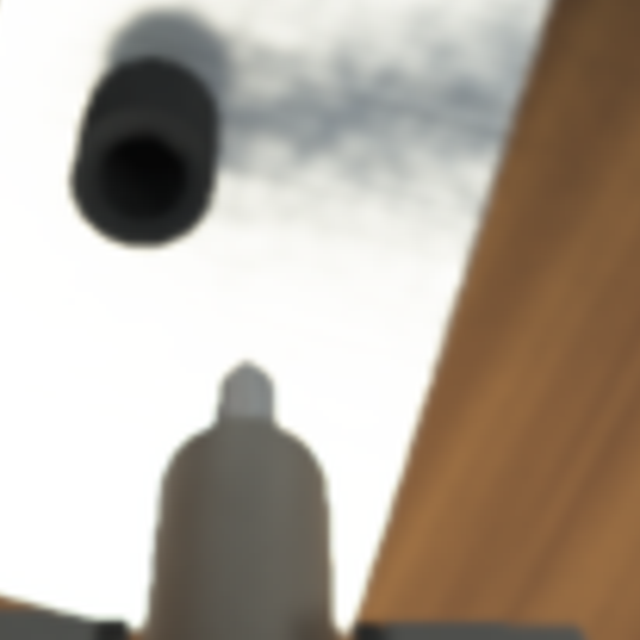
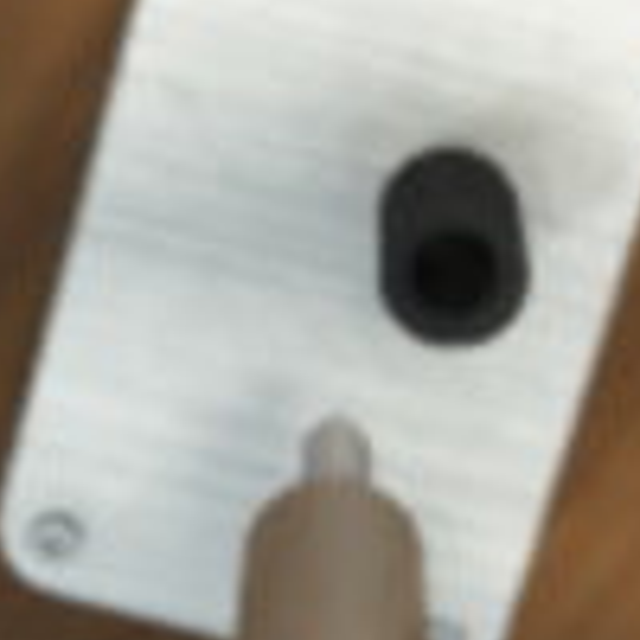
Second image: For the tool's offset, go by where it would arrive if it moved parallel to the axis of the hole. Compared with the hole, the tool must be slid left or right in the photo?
Right
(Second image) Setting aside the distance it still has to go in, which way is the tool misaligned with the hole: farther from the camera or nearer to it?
Nearer
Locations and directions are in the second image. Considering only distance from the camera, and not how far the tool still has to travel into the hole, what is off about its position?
It is too close to the camera
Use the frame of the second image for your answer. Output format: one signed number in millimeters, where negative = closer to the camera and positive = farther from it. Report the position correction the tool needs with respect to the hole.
2.2
